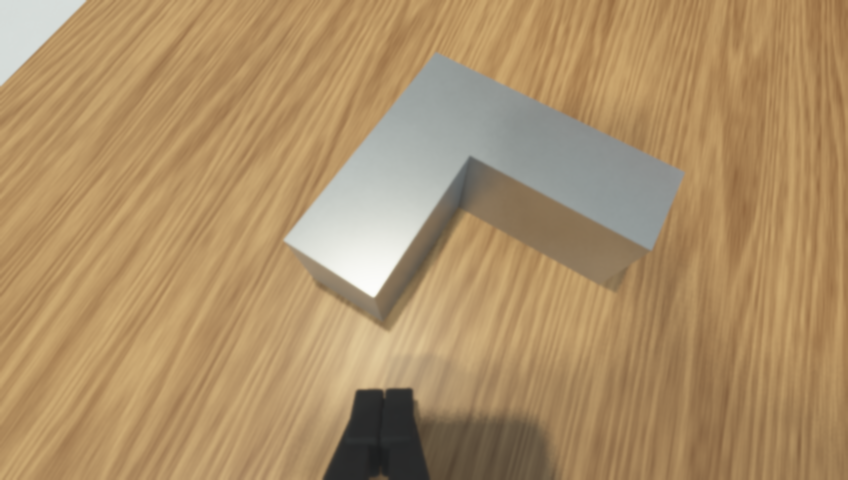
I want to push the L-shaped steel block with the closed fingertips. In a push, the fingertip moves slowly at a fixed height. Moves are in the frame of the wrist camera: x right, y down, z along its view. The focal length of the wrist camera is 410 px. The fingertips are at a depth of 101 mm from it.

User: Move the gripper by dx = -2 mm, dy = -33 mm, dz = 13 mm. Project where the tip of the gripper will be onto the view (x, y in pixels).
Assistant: [383, 265]

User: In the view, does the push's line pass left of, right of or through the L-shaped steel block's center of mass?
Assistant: Left of it

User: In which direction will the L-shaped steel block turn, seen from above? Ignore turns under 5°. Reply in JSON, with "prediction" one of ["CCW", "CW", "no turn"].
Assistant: {"prediction": "CW"}
